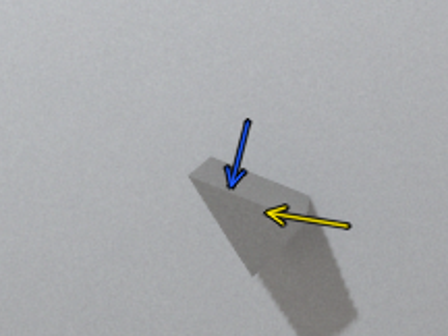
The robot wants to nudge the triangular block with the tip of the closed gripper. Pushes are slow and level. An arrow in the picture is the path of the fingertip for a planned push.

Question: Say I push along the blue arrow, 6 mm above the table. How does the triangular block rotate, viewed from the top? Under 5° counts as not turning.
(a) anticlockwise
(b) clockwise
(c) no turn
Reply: a
